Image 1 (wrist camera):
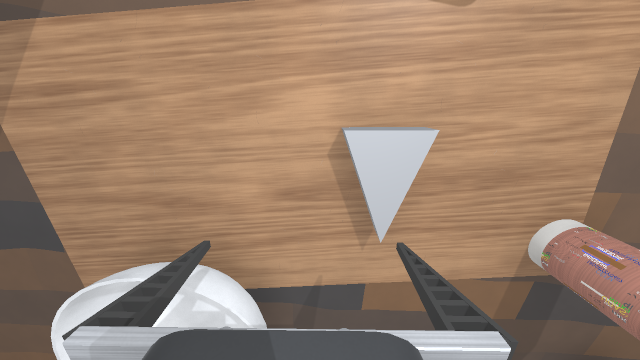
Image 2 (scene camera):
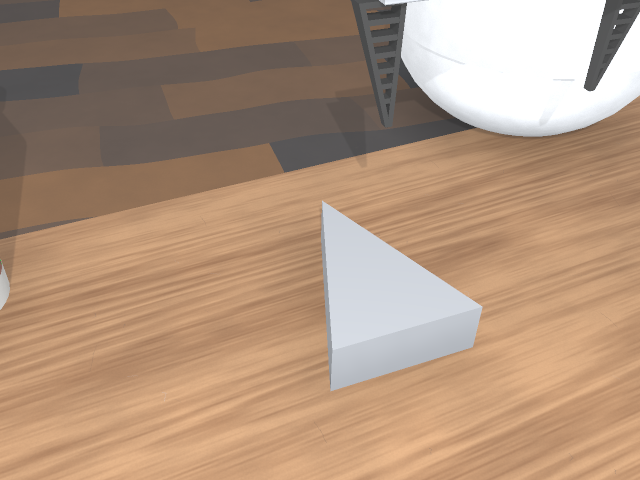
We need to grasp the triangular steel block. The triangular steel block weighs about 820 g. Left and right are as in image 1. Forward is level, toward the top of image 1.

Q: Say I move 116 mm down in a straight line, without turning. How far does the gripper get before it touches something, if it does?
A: About 70 mm
